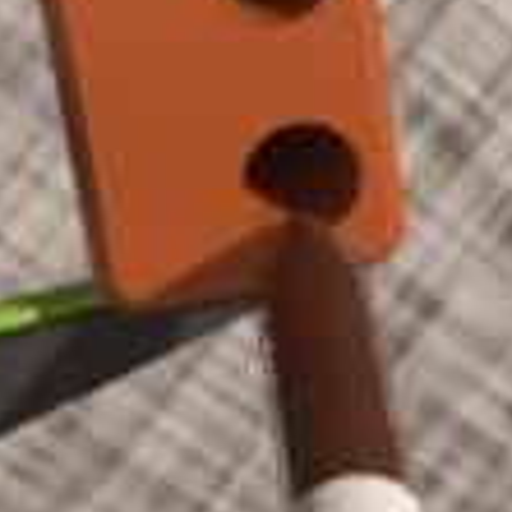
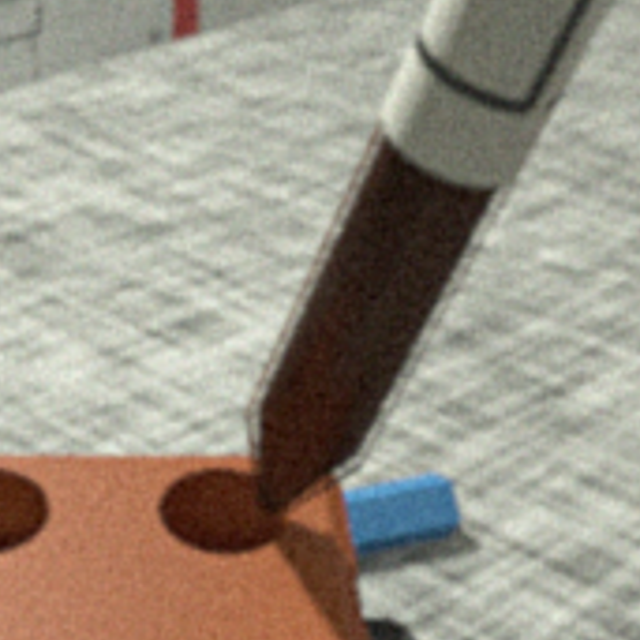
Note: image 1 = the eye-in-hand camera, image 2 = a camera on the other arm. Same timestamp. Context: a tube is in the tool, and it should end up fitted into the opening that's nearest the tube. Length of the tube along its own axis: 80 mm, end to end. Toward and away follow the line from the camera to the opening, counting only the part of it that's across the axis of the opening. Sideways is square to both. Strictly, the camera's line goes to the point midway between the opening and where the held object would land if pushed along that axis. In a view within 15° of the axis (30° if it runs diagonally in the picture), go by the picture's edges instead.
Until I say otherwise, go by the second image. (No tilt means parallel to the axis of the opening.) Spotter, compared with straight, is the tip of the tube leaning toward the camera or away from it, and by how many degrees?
Away from the camera, 3°

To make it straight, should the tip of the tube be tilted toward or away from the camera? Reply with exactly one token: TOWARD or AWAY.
TOWARD

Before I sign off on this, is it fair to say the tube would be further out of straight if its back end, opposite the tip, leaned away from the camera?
No

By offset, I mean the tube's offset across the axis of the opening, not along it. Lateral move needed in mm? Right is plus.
-4 mm

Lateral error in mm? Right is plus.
4 mm

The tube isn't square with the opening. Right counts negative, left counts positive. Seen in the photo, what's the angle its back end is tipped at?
-16°
